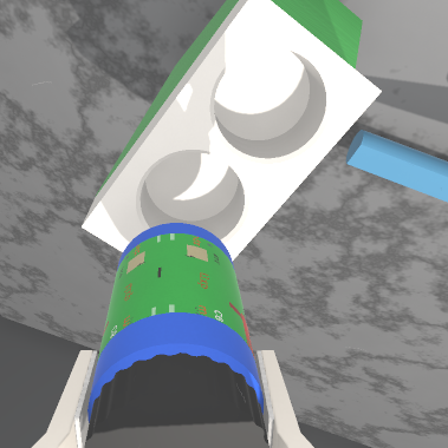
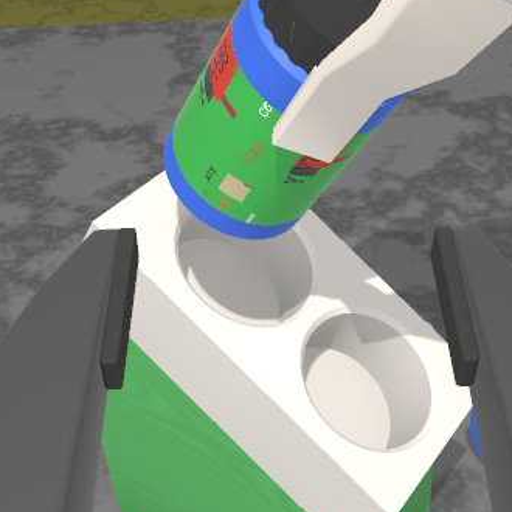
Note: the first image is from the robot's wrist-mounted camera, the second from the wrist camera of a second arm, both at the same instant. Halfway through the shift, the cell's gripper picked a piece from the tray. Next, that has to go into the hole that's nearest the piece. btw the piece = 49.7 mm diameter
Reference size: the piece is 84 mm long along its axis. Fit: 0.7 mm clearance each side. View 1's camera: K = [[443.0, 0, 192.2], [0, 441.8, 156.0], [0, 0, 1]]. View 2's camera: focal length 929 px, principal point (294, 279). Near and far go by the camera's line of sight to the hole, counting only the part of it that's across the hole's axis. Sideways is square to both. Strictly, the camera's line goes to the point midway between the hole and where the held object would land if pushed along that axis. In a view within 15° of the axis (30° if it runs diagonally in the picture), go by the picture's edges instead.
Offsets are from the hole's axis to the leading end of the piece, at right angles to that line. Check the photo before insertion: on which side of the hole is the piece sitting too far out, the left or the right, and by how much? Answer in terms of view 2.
The left, 20 mm
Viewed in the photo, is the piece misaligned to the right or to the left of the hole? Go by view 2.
Left
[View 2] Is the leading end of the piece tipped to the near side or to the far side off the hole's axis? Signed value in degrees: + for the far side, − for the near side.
1.4
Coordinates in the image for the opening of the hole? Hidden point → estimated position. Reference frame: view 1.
(192, 203)
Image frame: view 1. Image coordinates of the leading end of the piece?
(175, 272)
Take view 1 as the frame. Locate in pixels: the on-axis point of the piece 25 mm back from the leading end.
(176, 309)
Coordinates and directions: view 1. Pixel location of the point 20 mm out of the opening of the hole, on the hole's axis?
(193, 222)
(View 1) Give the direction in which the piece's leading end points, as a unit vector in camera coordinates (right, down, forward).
[-0.04, -0.33, 0.94]
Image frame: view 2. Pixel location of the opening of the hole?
(249, 256)
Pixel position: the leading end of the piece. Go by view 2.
(235, 175)
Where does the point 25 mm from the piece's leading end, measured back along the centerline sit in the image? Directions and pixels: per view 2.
(267, 129)
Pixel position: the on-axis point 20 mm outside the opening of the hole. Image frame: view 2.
(273, 226)
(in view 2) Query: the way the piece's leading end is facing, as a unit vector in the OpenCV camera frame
[-0.43, 0.46, 0.78]
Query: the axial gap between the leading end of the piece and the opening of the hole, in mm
31
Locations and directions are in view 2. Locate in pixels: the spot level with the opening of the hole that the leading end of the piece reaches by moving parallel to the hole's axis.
(201, 225)
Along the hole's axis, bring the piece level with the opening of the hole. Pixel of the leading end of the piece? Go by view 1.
(177, 236)
